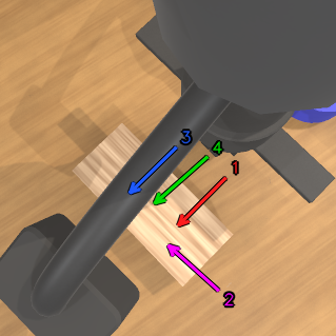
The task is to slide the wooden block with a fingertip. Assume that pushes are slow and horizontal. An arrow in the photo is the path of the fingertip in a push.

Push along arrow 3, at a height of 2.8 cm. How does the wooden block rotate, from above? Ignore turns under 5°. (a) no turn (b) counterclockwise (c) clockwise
b
